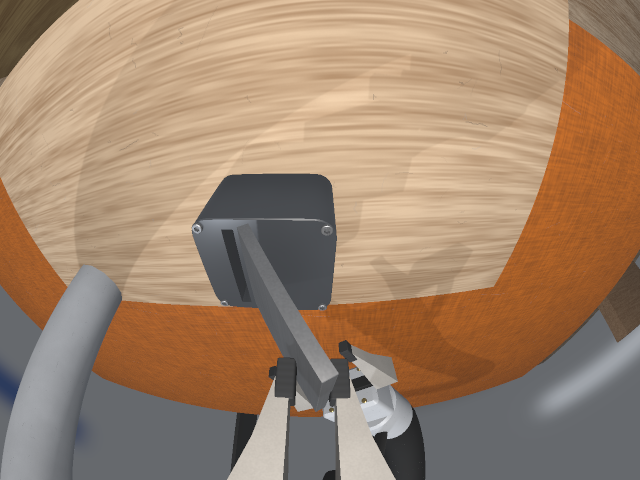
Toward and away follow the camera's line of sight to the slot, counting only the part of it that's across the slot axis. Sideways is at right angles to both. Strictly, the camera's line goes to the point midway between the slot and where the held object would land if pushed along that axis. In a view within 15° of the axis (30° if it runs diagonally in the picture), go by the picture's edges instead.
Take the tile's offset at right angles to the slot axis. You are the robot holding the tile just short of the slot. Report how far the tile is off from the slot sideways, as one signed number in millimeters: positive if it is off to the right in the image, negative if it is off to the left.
+8 mm

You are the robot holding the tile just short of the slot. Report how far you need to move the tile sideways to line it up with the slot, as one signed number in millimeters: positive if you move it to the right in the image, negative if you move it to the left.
-8 mm

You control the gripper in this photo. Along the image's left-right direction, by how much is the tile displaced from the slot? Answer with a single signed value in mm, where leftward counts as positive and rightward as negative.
-8 mm

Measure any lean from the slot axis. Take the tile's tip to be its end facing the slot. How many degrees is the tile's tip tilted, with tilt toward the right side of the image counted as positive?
-29°

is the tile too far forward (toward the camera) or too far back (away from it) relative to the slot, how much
too far forward, 17 mm

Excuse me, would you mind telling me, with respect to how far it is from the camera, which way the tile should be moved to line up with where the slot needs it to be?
Farther from the camera

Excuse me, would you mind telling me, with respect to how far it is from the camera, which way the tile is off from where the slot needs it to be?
Too near the camera
